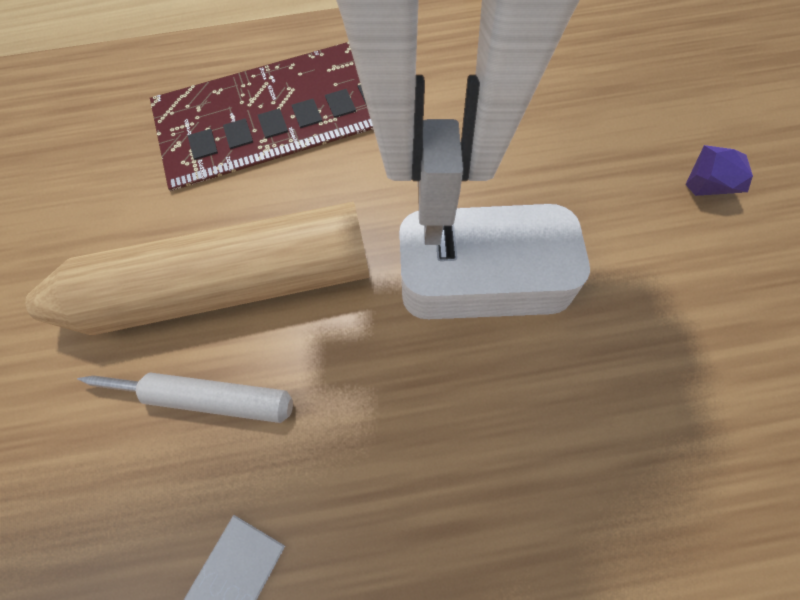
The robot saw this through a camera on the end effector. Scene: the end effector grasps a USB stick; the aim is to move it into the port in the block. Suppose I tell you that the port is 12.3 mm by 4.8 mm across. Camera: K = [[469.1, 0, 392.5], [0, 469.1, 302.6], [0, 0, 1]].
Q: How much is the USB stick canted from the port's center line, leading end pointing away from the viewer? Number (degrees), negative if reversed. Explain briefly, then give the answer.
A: If it were straight, the USB stick would be seen about 35° from end-on
It's seen about 36° from end-on
Its back end leans 36 - 35 = 1° away from the viewer, so its leading end points toward the viewer
Answer: -1
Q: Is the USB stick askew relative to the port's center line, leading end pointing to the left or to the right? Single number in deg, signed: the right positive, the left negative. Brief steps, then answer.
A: Leading end at (431, 227)
30 mm back along its center line: (441, 147)
If it were straight, that would be at (436, 150)
The difference has a component of 5.0 px to the right
At about 4.5 px/mm, that's 5.0 / 4.5 = 1.1 mm
Its back end leans asin(1.1 / 30) = 2° that way, so its leading end points to the left
Answer: -2
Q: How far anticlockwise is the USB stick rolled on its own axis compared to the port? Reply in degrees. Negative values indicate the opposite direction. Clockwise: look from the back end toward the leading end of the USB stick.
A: -2
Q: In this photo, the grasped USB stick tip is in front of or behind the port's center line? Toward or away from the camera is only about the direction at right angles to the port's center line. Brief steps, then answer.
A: Leading end at (431, 227), port at (445, 241)
Gap along the axis ≈ 10.6 mm
Pushed straight in, it lands at (430, 247)
Its miss has a component of 7.2 px toward the viewer
Scale that way ≈ 2.82 px/mm
Offset = 7.2 / 2.82 = 2.6 mm
Answer: in front
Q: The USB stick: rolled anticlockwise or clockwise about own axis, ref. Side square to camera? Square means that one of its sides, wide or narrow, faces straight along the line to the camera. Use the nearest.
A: anticlockwise
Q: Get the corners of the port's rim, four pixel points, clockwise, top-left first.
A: (436, 225), (452, 224), (455, 259), (439, 259)
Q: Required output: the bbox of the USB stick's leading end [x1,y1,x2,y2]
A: [423, 210, 440, 245]
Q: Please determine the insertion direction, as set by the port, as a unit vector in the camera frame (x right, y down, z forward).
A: [0.04, 0.43, 0.90]
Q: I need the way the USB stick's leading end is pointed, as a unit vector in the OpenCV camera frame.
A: [0.00, 0.45, 0.89]
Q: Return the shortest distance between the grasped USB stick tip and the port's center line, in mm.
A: 5.1 mm
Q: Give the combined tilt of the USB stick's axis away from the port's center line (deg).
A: 3°
